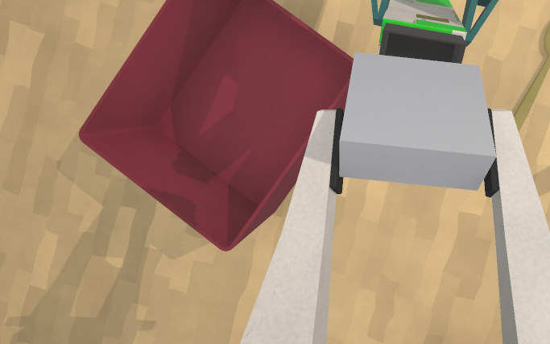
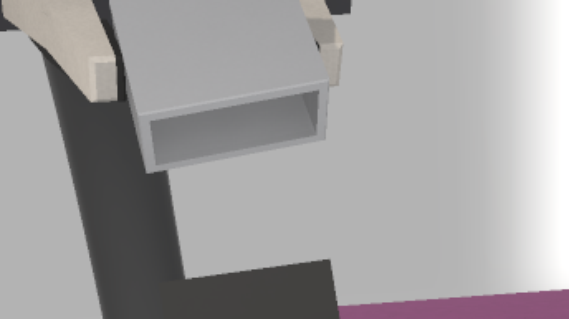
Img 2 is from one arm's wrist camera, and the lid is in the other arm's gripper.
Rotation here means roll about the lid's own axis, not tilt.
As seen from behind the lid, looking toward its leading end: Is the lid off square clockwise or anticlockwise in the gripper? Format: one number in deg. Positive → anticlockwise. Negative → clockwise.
-9

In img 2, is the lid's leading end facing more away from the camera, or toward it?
toward

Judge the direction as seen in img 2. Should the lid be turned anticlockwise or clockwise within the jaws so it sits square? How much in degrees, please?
9° clockwise

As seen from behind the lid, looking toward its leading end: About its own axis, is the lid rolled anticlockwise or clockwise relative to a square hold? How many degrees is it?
9° clockwise
